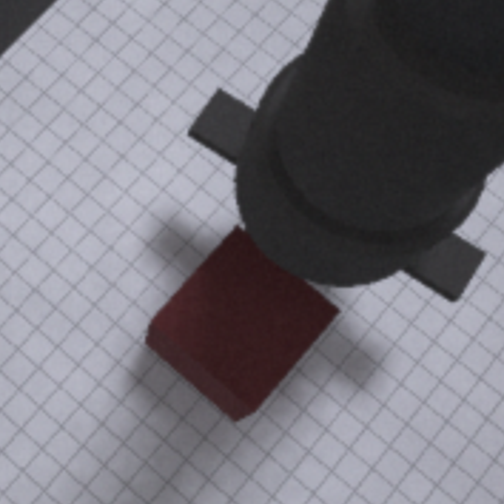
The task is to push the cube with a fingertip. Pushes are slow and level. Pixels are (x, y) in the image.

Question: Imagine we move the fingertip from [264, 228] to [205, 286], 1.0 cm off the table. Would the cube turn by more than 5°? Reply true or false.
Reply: true
